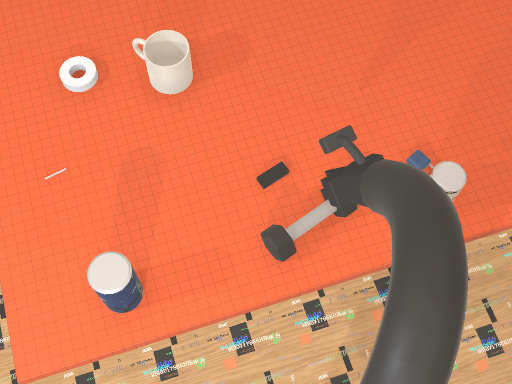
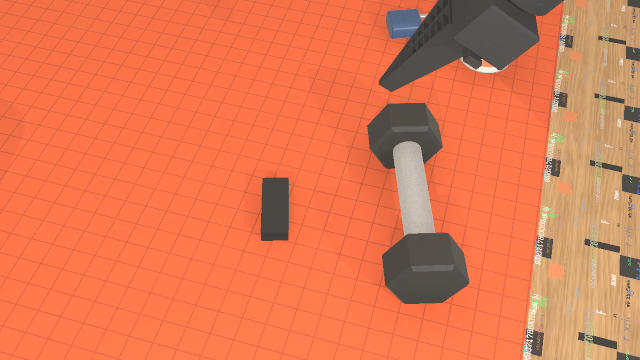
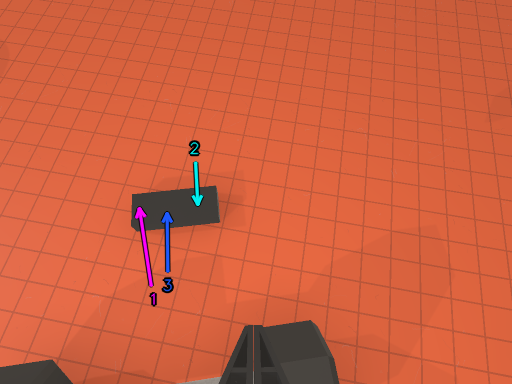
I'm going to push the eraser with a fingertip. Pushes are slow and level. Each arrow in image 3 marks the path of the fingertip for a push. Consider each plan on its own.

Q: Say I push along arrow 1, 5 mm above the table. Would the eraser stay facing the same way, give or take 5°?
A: No.

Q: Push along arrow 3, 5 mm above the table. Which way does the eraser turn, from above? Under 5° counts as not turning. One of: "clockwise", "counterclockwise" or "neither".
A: clockwise
